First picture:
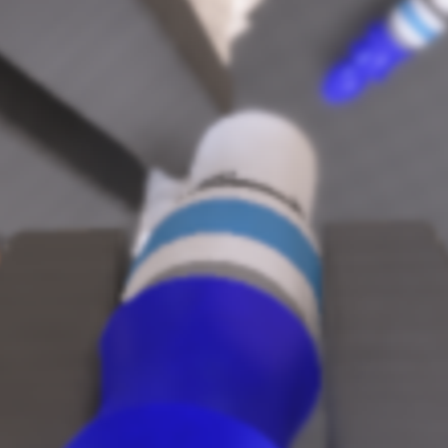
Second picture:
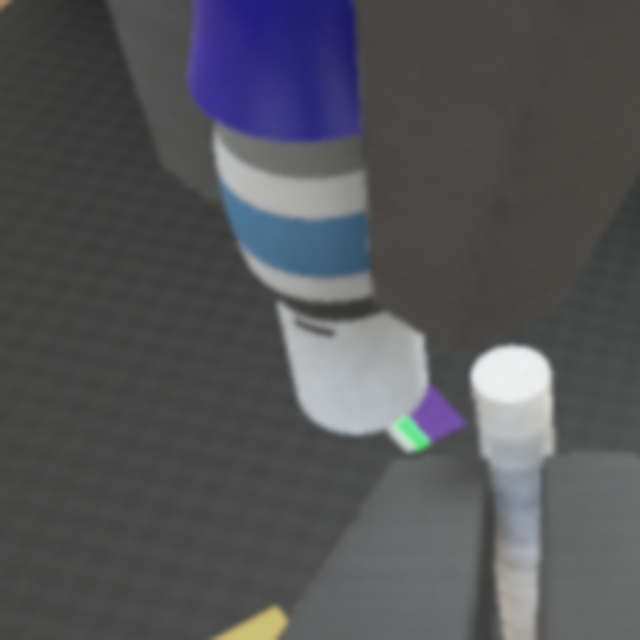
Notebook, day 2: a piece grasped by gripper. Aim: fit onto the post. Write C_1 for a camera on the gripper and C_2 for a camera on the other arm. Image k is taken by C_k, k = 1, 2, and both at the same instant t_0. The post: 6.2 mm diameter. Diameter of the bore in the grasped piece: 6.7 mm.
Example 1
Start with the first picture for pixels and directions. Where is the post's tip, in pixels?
(171,255)
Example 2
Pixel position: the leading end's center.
(256,165)
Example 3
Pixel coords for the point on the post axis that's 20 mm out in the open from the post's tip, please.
(152,389)
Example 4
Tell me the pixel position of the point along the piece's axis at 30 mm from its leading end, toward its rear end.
(211,363)
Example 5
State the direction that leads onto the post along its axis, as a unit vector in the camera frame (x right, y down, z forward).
[-0.02, -0.46, 0.89]
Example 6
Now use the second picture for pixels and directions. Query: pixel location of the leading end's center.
(362,385)
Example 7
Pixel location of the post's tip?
(510,373)
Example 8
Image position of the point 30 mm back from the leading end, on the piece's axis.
(313,79)
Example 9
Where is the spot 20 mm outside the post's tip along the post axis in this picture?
(493,176)
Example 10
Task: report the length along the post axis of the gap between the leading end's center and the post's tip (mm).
0.5 mm
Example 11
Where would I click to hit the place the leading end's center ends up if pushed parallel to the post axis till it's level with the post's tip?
(363,390)
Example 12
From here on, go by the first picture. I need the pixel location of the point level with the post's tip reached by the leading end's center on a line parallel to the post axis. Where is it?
(256,162)
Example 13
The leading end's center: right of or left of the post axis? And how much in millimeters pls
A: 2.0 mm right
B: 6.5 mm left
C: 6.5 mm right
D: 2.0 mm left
C
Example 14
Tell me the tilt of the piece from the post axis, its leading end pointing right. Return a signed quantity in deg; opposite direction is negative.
5
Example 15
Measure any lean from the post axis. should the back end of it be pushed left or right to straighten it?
right
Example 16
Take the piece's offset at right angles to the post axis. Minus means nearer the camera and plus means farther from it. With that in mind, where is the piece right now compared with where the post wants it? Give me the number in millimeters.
-10.1 mm
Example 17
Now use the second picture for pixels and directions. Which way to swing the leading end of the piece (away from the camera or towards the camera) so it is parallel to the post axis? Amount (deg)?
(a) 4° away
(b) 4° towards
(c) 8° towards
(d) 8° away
b
